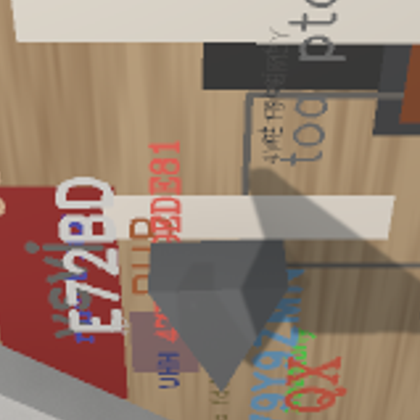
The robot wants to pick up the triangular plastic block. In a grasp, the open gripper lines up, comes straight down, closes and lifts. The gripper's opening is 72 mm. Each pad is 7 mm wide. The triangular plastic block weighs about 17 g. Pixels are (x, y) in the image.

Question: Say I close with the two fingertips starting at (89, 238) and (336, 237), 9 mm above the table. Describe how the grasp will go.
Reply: The fingers miss it, and close on air.
